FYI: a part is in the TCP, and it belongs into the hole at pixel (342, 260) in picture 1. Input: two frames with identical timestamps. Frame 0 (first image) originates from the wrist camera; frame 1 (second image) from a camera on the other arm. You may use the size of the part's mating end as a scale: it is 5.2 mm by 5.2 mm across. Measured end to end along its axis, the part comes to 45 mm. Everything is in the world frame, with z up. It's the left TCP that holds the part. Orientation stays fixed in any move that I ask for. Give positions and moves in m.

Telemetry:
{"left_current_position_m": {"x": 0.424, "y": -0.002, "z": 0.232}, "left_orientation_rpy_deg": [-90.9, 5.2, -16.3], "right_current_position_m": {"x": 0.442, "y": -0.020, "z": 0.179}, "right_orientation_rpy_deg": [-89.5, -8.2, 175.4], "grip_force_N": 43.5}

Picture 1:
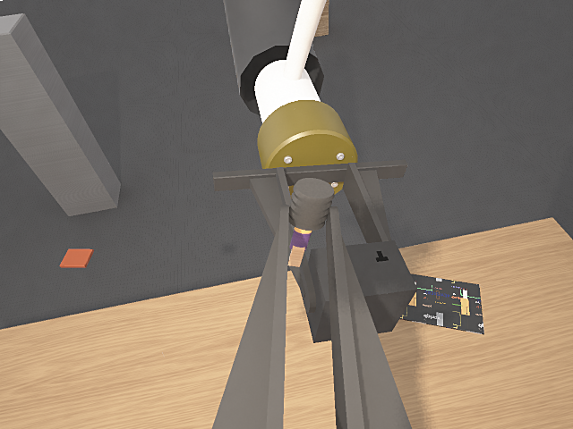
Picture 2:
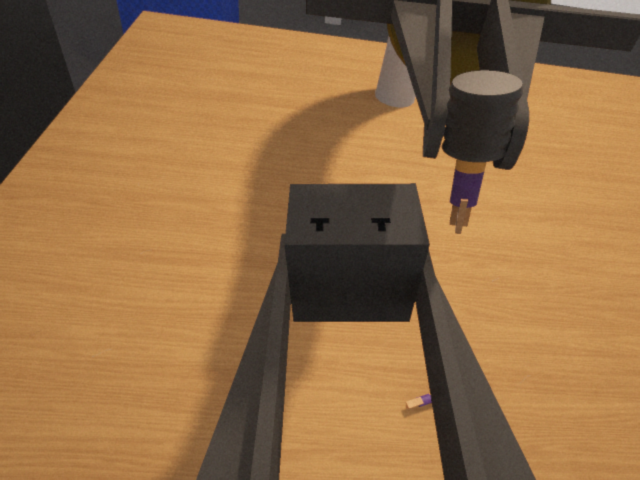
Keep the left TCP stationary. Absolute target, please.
{"x": 0.424, "y": -0.002, "z": 0.232}
